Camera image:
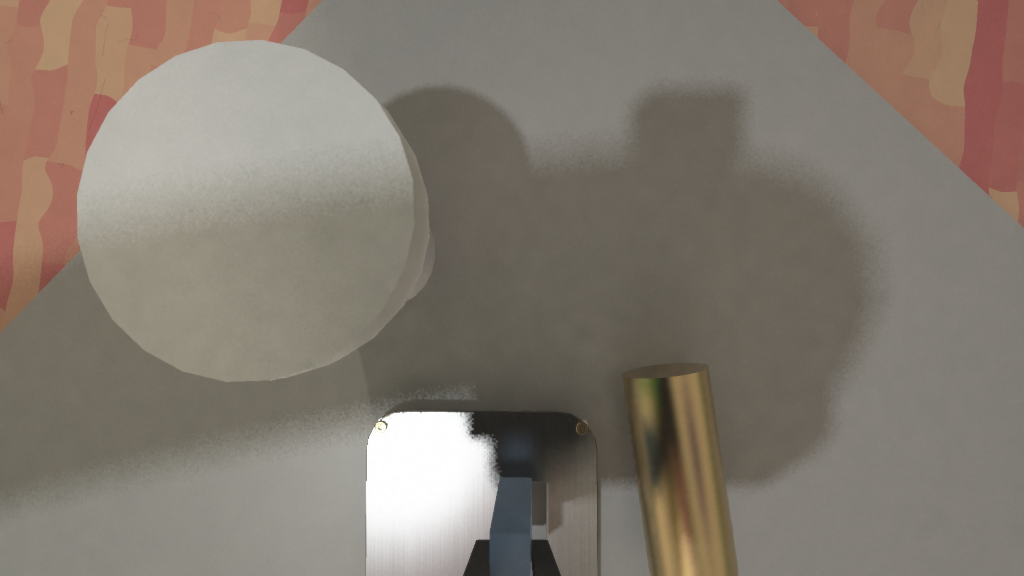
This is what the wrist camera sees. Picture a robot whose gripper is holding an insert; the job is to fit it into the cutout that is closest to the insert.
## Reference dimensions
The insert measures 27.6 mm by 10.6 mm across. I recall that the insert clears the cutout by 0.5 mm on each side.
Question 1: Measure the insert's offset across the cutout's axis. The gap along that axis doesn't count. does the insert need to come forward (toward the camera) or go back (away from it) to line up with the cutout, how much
back, 5.9 mm
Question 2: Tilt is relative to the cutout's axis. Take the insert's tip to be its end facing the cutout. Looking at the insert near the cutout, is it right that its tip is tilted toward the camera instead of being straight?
Yes
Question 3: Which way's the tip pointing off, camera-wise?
Toward the camera.
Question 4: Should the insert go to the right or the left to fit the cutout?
It should go to the right.
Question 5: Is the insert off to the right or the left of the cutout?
It's off to the left.
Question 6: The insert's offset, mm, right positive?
-4.6 mm
